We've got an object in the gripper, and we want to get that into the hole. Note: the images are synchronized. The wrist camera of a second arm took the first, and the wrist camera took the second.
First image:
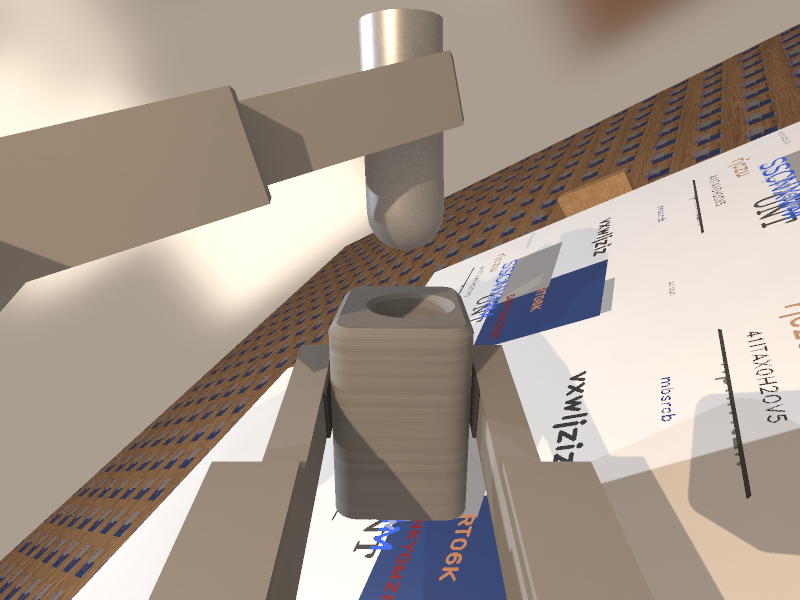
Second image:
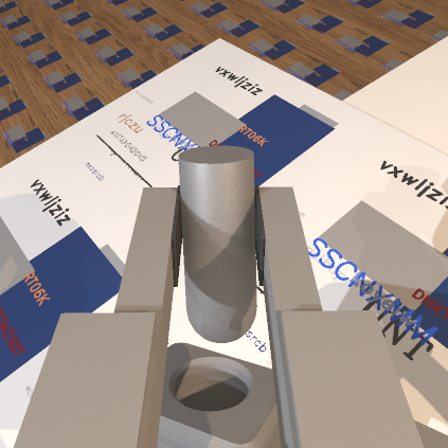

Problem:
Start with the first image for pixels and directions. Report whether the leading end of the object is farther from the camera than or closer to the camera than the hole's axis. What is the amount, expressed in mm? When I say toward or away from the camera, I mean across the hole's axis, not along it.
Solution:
5.5 mm closer
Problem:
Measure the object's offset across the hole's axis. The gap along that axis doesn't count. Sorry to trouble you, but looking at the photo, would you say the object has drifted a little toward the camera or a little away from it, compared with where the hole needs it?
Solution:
toward
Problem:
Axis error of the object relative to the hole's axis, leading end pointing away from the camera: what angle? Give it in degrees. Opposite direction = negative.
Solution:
-1
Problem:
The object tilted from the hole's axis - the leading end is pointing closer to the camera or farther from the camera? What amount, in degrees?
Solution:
1 degree closer
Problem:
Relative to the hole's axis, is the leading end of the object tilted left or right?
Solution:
Right
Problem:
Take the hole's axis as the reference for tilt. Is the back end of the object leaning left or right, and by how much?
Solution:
Left, 2°
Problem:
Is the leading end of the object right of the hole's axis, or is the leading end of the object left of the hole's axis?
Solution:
Left
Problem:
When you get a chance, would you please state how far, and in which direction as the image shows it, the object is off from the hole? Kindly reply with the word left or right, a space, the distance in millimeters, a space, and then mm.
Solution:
left 1.5 mm
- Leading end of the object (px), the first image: (406, 248)
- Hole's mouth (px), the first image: (410, 304)
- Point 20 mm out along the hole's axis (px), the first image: (410, 245)
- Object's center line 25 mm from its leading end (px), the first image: (404, 166)
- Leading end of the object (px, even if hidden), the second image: (222, 336)
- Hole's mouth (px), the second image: (211, 381)
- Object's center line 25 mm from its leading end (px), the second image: (220, 269)
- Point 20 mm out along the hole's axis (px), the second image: (210, 330)
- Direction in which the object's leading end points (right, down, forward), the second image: [0.03, 0.98, 0.21]
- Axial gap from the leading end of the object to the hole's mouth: 19.9 mm
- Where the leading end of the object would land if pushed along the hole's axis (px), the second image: (222, 388)
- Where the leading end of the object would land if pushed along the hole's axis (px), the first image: (405, 309)
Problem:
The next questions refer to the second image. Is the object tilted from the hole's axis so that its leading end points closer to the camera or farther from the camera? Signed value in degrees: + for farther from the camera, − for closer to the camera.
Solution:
1
